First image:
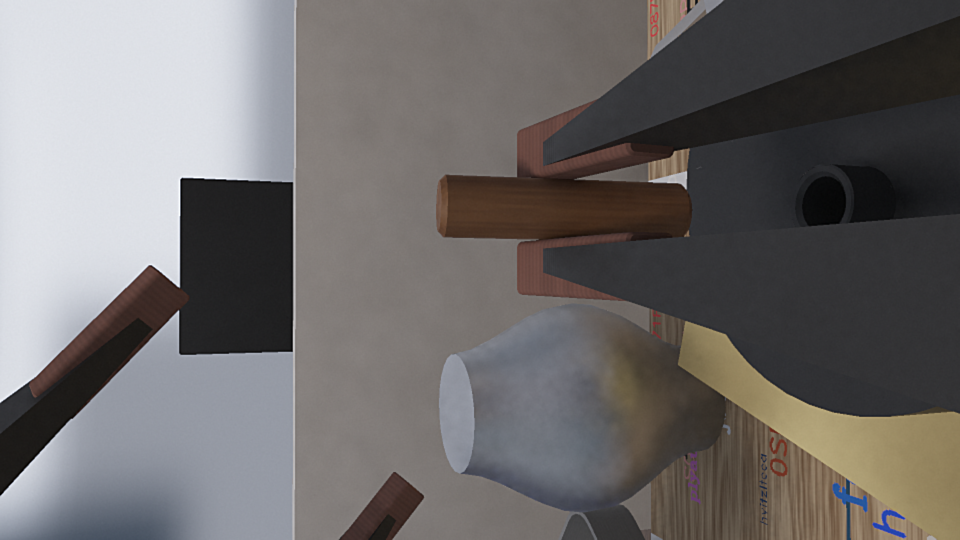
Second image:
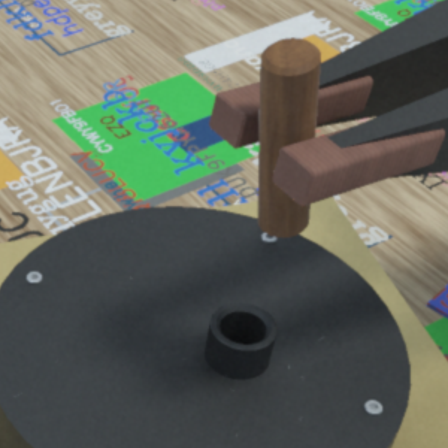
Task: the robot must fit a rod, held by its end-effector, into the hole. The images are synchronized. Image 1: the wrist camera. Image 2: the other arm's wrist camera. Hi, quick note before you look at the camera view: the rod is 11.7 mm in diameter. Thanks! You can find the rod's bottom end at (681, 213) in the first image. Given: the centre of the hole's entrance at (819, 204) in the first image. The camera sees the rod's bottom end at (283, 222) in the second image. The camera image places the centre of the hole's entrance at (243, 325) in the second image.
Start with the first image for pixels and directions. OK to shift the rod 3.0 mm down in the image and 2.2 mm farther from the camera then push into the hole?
No. That move goes the wrong way. Swing the rod's rear end 10° closer to the camera, pivoting on its leading end. Move the rod 3.0 mm up in the image and 2.2 mm farther from the camera. Then guide it straight in.
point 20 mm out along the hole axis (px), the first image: (743, 200)
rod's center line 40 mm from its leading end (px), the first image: (480, 207)
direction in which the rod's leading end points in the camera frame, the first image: [0.99, 0.02, 0.15]
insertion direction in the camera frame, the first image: [0.94, 0.00, 0.33]
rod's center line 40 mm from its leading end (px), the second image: (289, 84)
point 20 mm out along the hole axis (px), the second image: (256, 268)
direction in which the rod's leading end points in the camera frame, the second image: [0.18, 0.60, 0.78]
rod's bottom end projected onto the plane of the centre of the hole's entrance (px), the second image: (257, 330)
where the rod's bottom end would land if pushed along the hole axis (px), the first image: (826, 218)

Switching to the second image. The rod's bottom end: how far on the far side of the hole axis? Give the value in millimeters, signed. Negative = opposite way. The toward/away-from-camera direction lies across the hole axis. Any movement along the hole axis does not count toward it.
-0.9

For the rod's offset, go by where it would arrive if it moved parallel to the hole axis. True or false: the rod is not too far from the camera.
True
